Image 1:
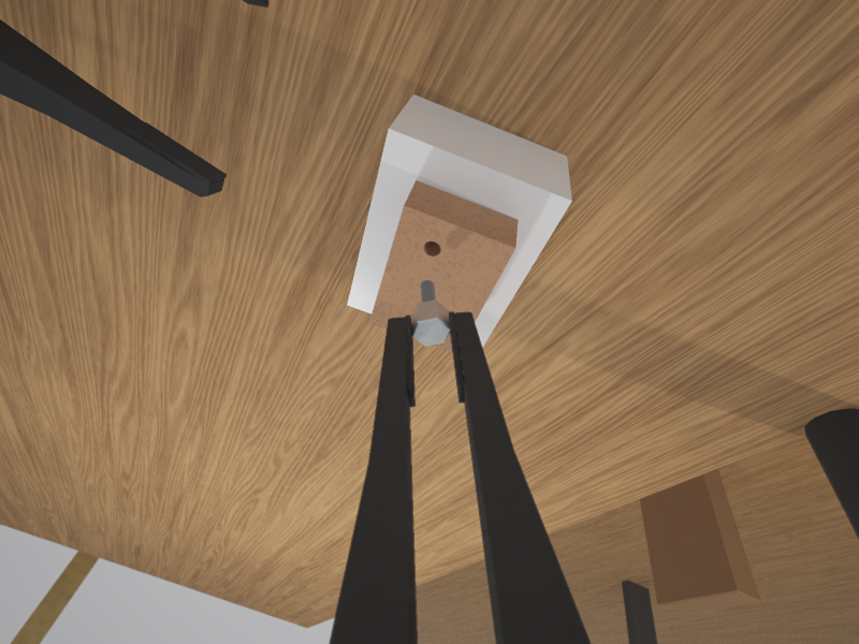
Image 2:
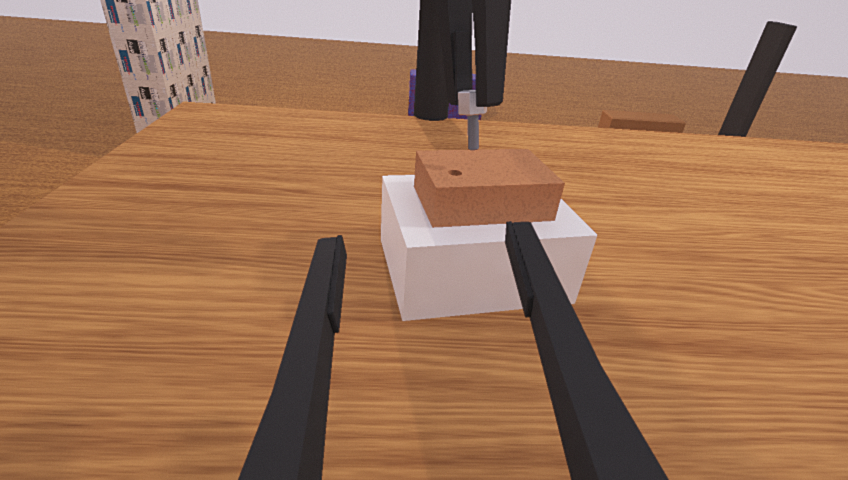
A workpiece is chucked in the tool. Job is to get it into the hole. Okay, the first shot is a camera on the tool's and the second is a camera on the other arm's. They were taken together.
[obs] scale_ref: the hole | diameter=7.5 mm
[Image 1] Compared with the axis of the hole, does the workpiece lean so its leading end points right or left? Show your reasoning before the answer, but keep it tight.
Leading end at (427, 284)
20 mm back along its center line: (429, 316)
If it were straight, that would be at (417, 316)
The difference has a component of 11.8 px right
At about 2.61 px/mm, that's 11.8 / 2.61 = 4.5 mm
Its tail end leans asin(4.5 / 20) = 13° that way, so its leading end points left
Answer: left
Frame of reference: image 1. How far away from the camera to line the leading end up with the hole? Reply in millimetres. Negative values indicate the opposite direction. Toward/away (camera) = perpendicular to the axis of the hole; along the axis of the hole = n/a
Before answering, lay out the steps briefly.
Image 1: leading end at (427, 284), hole at (432, 248)
Image 2: leading end at (473, 149), hole at (455, 172)
Let g be the gap along the axis, d the offset away from image 1's camera, and s the offset to the right in image 1
s ≈ 2.7 mm
In image 1 it looks 14.7 mm out along the axis: 0.57 g + 0.82 d - 0.01 s = 14.7
In image 2 it looks 13.0 mm out along the axis: 0.91 g + 0.15 d + 0.38 s = 13.0
Solving: g = 11.5 mm, d = 10.0 mm
Answer: -10.0
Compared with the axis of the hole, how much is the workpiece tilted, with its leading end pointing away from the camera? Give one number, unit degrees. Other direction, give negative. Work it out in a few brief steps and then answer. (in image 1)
Leading end at (427, 284)
20 mm back along its center line: (429, 316)
If it were straight, that would be at (417, 316)
The difference has a component of 2.7 px toward the camera
At about 1.89 px/mm, that's 2.7 / 1.89 = 1.4 mm
Its tail end leans asin(1.4 / 20) = 4° that way, so its leading end points away from the camera
Answer: 4
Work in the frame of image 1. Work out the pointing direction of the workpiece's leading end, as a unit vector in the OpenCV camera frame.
[-0.05, -0.67, 0.74]
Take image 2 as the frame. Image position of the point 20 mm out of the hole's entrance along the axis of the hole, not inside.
(459, 136)
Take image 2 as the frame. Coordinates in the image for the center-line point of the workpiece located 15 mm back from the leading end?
(473, 120)
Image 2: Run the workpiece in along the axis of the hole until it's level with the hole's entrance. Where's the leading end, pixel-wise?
(470, 169)
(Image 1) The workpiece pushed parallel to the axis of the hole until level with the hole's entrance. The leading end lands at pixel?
(432, 268)
